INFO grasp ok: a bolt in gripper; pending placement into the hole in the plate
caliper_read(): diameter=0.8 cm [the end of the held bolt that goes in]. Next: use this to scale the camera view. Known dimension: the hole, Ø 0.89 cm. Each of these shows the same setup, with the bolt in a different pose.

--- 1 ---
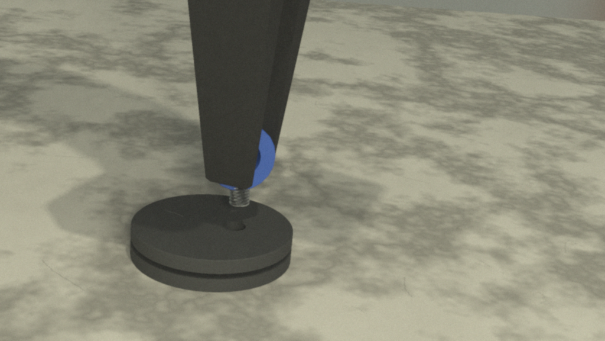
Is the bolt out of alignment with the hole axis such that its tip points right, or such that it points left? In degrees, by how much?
Right, 2 deg
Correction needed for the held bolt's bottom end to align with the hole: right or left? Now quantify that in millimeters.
Left, 1.3 mm
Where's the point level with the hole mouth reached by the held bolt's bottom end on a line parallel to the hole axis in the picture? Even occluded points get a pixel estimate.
(237, 225)

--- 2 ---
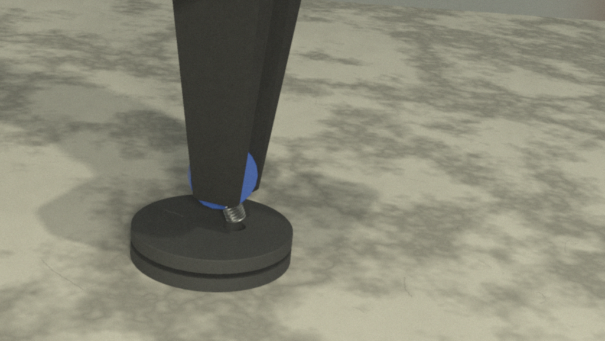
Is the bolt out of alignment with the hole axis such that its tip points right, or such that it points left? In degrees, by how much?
Right, 19 deg
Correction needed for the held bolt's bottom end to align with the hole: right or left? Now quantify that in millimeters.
Left, 0.5 mm
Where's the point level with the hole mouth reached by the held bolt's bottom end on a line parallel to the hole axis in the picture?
(235, 224)

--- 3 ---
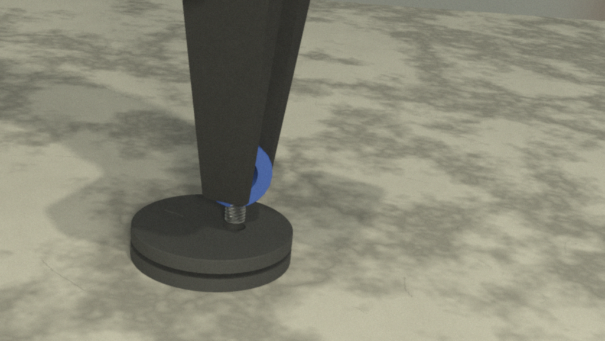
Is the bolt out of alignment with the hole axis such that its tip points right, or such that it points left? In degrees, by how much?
0 deg
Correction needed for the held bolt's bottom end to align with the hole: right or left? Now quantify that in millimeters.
0.0 mm
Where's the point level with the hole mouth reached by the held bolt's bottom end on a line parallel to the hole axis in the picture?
(234, 226)

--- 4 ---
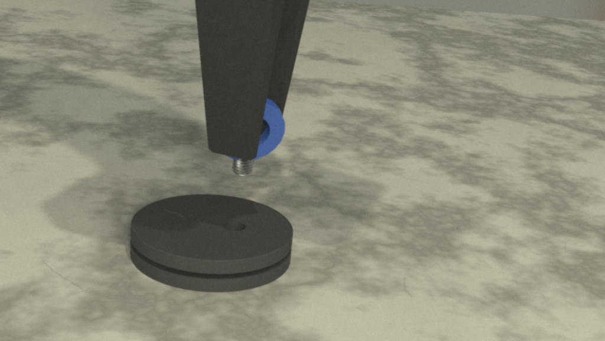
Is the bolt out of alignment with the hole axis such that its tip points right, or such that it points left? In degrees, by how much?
Left, 5 deg
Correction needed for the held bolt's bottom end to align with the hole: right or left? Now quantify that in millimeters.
Left, 1.4 mm
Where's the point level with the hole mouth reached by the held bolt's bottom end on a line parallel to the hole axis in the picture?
(237, 225)

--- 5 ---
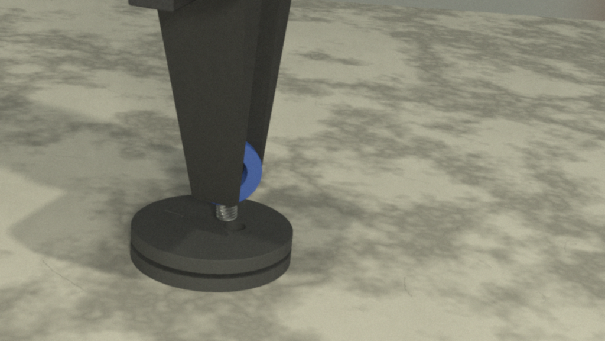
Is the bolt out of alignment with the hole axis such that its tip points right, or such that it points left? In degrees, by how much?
Right, 3 deg
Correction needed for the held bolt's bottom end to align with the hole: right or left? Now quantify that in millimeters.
Right, 3.1 mm
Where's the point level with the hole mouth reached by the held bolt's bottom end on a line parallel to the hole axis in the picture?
(226, 228)

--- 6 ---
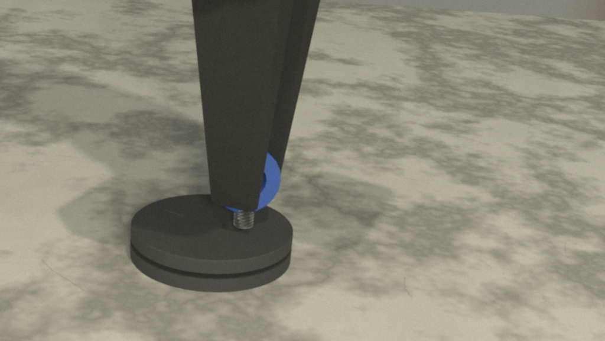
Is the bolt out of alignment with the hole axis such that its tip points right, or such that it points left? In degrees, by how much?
0 deg
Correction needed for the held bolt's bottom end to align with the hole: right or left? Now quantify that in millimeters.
Left, 3.4 mm
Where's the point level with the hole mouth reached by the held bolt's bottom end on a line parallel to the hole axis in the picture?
(243, 225)

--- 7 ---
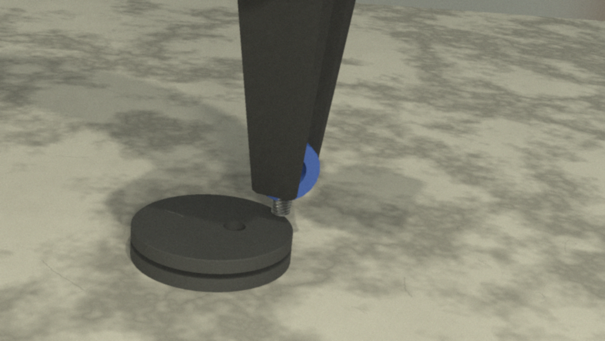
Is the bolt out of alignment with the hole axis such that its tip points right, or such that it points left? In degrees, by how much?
Left, 4 deg
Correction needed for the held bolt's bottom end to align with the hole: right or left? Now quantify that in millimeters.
Left, 17.7 mm
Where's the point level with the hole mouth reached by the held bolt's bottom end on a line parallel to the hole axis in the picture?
(280, 214)

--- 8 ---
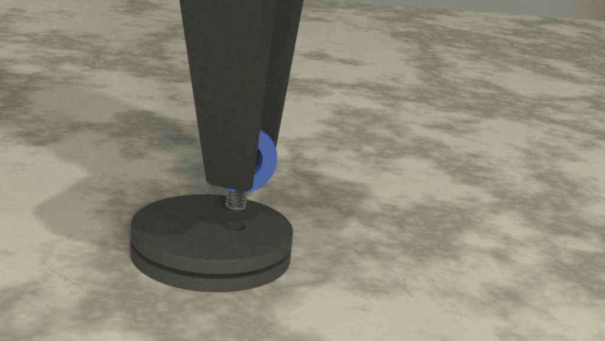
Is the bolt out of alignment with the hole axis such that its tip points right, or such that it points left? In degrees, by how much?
Left, 4 deg
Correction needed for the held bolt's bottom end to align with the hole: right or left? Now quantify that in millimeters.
Right, 0.1 mm
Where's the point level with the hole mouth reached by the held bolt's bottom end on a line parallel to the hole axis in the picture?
(234, 226)
